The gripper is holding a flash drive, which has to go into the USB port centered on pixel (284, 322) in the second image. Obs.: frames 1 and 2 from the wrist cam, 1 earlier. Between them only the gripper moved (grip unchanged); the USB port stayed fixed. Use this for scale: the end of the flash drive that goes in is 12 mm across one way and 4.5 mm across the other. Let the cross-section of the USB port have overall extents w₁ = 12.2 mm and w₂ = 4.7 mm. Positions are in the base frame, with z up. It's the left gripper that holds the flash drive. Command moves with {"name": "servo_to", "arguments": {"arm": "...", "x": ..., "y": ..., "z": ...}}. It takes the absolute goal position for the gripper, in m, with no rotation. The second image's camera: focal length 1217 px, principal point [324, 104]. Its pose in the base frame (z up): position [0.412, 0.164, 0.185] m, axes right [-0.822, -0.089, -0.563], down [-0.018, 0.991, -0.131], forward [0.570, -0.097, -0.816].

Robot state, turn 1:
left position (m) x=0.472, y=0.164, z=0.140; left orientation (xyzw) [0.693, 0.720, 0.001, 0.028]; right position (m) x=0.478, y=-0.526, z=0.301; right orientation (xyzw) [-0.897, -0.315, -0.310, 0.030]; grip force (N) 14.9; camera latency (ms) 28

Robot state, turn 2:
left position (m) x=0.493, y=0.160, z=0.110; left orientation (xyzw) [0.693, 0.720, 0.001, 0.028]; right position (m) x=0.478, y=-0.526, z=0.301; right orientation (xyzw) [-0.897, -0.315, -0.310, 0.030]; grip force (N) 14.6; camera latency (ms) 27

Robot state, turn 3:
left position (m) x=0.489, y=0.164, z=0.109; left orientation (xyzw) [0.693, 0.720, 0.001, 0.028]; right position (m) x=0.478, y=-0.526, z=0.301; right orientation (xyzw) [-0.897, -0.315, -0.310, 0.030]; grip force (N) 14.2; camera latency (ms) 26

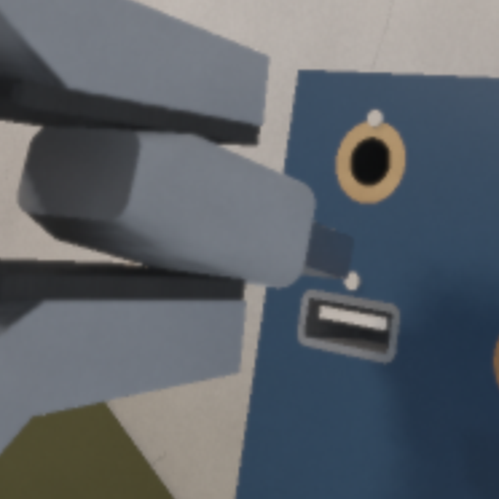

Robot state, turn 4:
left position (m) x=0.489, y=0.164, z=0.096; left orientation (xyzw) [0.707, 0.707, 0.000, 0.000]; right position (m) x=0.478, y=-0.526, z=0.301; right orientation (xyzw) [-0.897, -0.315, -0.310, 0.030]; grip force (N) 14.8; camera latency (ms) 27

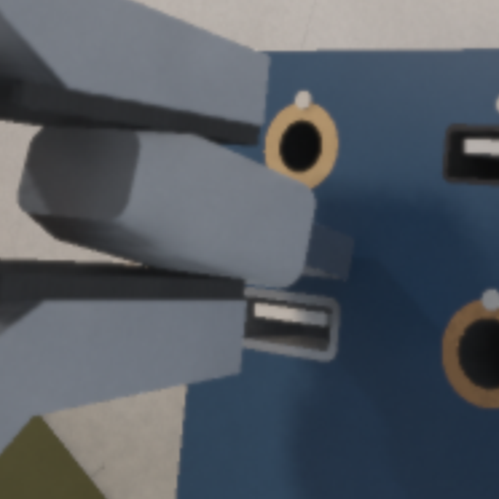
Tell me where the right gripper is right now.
x=0.478, y=-0.526, z=0.301
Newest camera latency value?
27 ms
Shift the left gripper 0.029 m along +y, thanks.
{"name": "servo_to", "arguments": {"arm": "left", "x": 0.489, "y": 0.193, "z": 0.096}}
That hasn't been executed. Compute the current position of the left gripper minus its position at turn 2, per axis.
x=-0.004, y=0.004, z=-0.014
